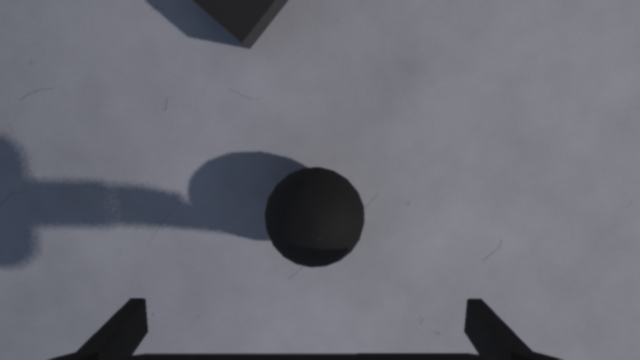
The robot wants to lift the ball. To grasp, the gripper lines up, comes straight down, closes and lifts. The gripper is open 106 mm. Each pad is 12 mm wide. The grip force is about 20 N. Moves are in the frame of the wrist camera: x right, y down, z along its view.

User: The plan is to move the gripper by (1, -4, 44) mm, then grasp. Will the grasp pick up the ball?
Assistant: No
